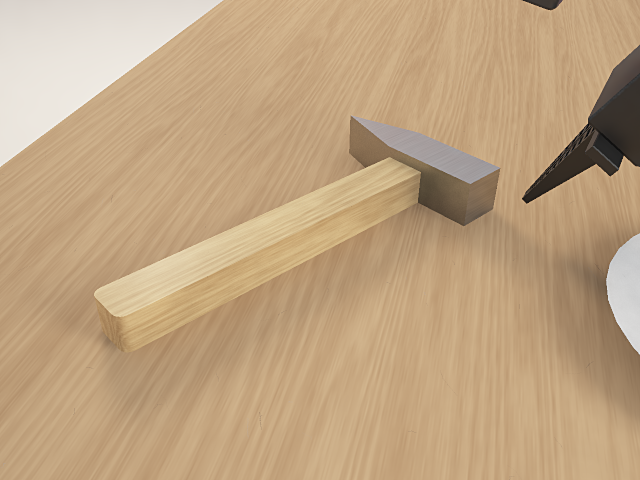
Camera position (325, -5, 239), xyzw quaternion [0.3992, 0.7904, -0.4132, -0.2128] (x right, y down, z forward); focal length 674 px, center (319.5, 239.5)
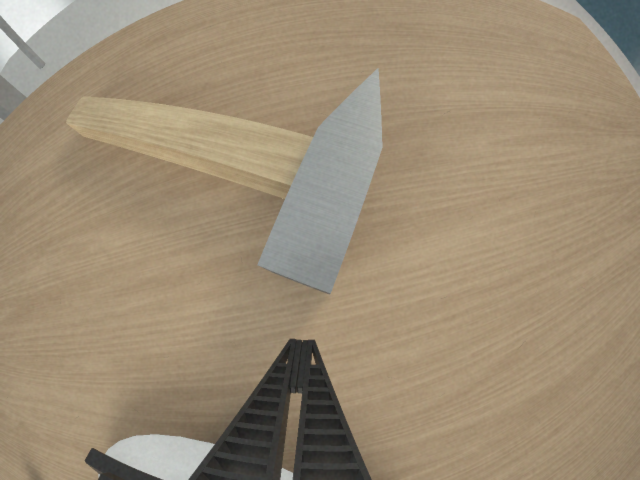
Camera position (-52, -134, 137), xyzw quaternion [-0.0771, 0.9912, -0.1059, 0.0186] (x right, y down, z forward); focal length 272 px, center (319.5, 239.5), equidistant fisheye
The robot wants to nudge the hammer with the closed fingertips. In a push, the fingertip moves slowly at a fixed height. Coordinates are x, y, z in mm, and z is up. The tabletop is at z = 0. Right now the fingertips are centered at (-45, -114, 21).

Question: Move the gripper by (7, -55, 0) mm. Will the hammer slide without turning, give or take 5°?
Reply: Yes
